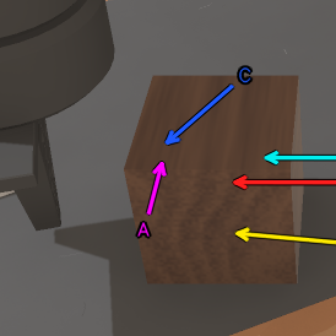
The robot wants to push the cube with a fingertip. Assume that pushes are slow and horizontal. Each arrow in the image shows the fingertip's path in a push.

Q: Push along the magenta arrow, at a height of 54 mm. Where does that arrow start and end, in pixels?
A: From [148, 213] to [161, 163]

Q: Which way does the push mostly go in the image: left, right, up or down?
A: up

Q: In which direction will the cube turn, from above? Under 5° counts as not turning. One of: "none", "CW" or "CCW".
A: CW
